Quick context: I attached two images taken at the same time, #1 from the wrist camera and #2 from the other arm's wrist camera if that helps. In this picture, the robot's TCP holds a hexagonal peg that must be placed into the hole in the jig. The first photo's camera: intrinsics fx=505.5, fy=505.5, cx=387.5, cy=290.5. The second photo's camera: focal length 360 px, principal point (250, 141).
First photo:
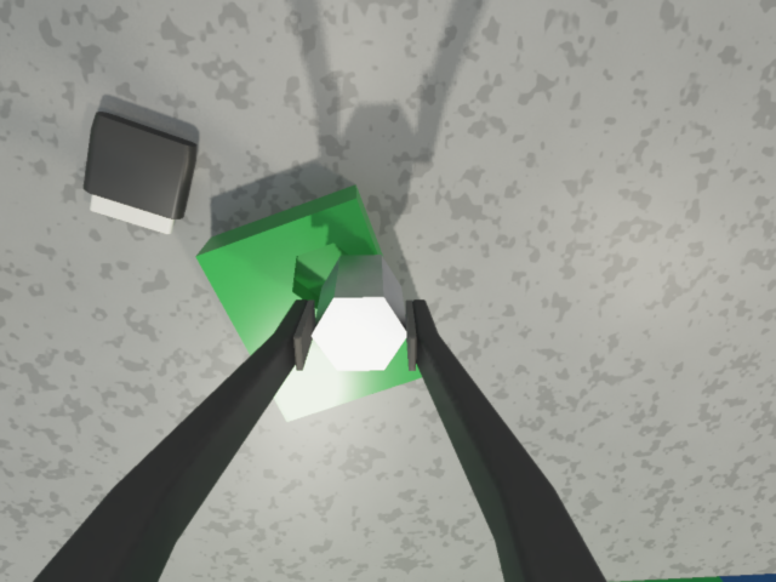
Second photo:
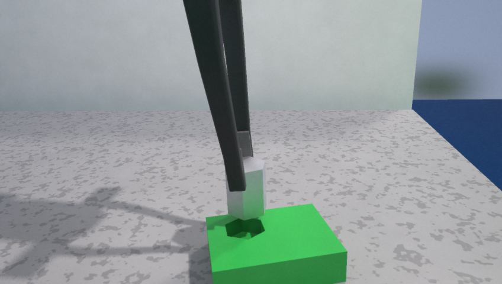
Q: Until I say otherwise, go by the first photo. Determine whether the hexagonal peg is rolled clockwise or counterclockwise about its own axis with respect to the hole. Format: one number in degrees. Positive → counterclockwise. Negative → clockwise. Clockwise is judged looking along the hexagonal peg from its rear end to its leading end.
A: -19

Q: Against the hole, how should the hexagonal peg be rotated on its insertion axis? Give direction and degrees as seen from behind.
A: Anticlockwise 19°
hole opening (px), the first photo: (328, 279)
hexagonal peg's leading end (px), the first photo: (361, 287)
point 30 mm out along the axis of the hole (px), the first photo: (324, 314)
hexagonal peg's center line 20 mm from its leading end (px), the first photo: (360, 311)
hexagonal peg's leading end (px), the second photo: (247, 209)
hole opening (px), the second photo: (244, 227)
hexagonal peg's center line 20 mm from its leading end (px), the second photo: (246, 184)
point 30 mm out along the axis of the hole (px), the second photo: (242, 189)
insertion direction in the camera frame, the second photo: [0.04, 0.95, 0.31]
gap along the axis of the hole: 7.6 mm
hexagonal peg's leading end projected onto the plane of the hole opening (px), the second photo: (248, 218)
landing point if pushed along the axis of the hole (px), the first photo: (361, 279)

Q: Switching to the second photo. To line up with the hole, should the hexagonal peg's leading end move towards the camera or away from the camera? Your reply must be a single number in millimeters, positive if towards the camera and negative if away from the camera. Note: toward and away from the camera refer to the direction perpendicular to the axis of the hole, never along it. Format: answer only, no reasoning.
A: 12.6

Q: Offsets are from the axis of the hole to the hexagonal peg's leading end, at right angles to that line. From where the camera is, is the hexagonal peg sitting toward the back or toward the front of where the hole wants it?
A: back
